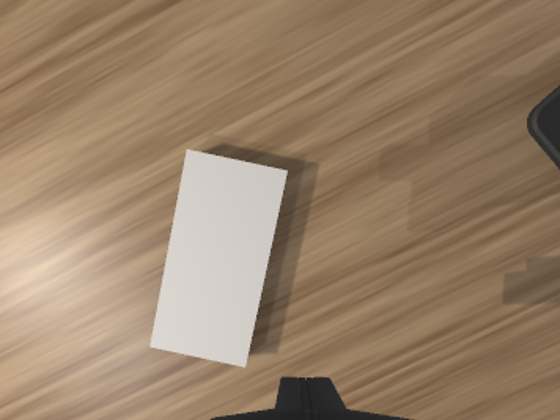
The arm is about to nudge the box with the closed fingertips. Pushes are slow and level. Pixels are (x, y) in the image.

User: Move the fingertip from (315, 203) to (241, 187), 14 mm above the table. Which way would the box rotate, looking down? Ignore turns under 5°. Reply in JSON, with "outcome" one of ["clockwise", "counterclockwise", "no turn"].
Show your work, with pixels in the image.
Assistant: In the image, it goes mostly left.
The center of mass is at (219, 259).
The push's line passes above the center of mass.
Pushing left, above the center of mass, turns it counterclockwise.
Answer: {"outcome": "counterclockwise"}
